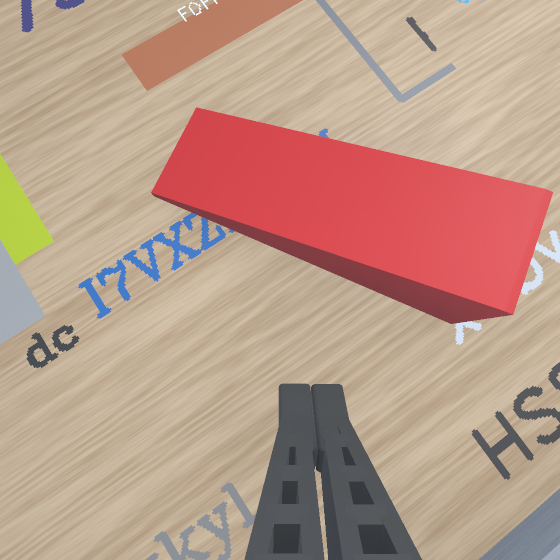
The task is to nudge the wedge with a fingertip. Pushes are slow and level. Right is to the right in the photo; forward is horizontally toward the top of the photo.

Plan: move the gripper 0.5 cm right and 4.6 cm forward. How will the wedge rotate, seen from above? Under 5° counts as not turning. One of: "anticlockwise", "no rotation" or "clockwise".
clockwise

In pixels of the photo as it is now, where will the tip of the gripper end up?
(325, 224)

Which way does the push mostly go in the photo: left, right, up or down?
up

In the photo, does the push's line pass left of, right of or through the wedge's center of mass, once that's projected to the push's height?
Left of it
